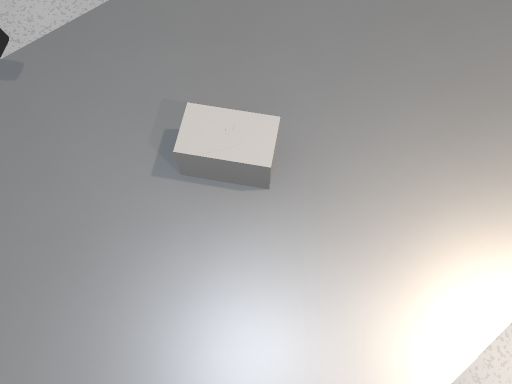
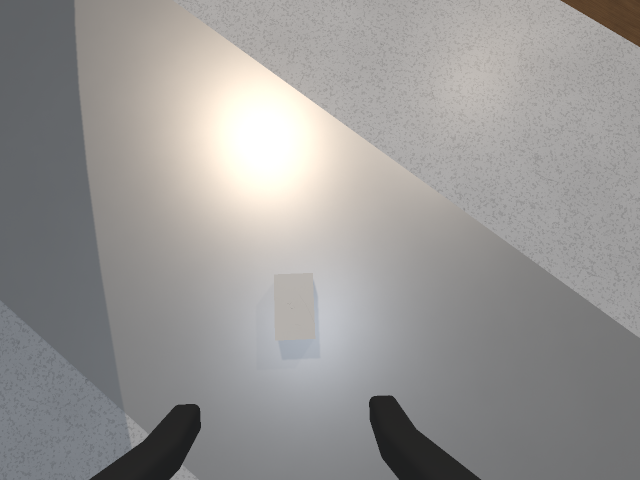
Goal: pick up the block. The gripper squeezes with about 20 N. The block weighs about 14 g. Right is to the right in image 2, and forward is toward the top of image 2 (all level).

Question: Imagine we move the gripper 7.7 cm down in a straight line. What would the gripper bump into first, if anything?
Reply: Nothing
